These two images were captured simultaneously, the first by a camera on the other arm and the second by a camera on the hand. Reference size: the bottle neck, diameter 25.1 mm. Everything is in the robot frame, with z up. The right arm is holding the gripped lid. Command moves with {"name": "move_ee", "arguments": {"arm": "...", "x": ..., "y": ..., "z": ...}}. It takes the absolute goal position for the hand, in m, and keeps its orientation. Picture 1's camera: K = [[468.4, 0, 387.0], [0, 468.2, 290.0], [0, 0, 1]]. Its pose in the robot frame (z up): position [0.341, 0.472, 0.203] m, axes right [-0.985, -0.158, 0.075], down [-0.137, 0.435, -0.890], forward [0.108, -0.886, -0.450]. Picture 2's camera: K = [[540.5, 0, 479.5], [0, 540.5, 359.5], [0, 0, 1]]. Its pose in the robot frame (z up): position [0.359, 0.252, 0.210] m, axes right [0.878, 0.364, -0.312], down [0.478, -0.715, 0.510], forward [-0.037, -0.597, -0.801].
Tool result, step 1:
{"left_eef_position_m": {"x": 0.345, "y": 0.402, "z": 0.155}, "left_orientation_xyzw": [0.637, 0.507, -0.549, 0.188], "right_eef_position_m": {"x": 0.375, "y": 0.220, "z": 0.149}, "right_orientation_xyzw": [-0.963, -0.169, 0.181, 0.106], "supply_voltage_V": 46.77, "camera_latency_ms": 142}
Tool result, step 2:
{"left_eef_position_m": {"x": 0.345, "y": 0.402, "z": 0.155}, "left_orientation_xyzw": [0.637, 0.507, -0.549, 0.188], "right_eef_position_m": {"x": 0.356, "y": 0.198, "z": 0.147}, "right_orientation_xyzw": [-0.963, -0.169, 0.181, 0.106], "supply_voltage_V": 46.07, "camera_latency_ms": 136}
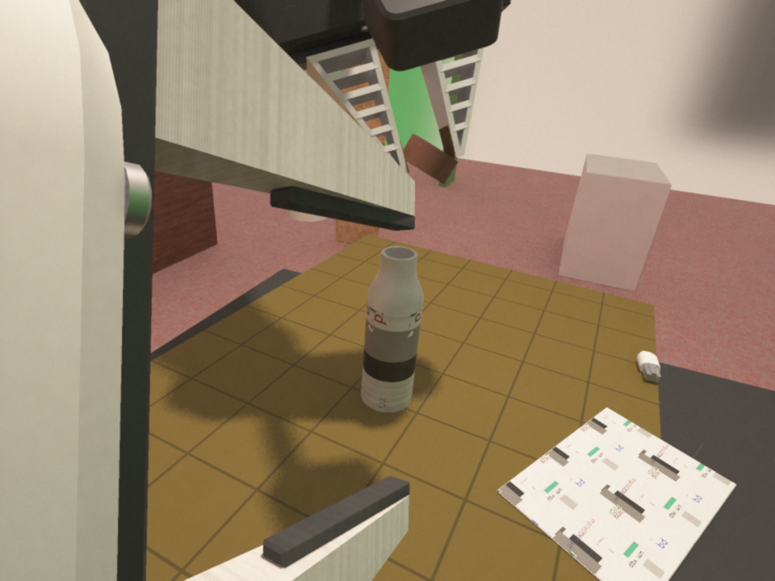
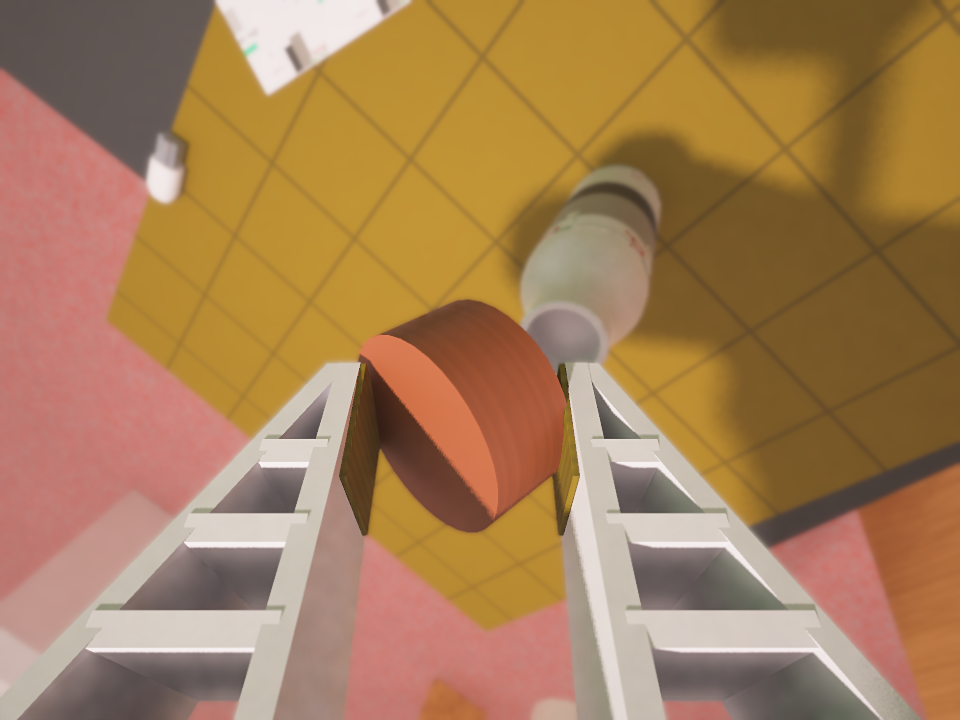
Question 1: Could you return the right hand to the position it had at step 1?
{"name": "move_ee", "arguments": {"arm": "right", "x": 0.375, "y": 0.220, "z": 0.149}}
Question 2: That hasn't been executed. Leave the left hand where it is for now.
{"name": "move_ee", "arguments": {"arm": "left", "x": 0.345, "y": 0.402, "z": 0.155}}
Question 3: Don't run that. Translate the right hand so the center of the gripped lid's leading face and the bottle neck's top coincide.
{"name": "move_ee", "arguments": {"arm": "right", "x": 0.367, "y": 0.174, "z": 0.085}}
